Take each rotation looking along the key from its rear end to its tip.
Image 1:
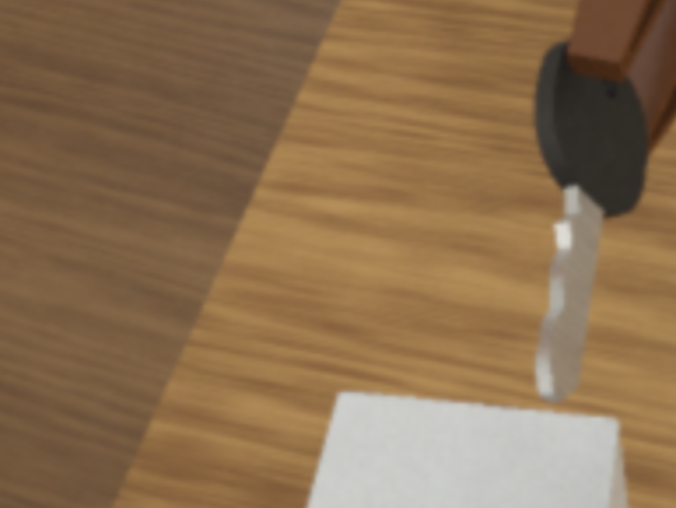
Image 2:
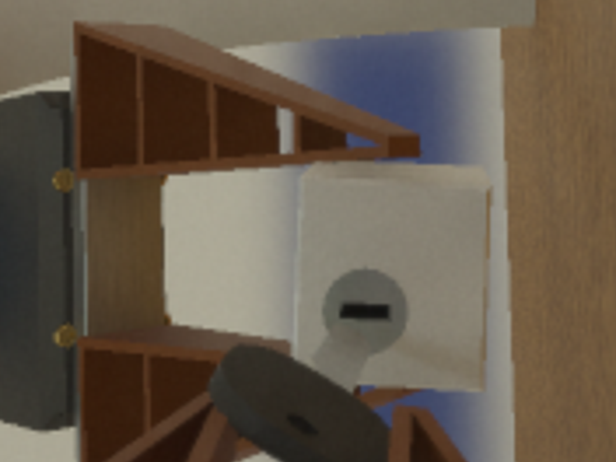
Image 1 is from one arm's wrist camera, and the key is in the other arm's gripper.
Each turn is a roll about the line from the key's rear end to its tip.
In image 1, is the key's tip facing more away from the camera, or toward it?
toward
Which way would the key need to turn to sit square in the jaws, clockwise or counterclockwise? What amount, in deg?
counterclockwise, 27°
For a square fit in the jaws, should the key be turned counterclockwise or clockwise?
counterclockwise
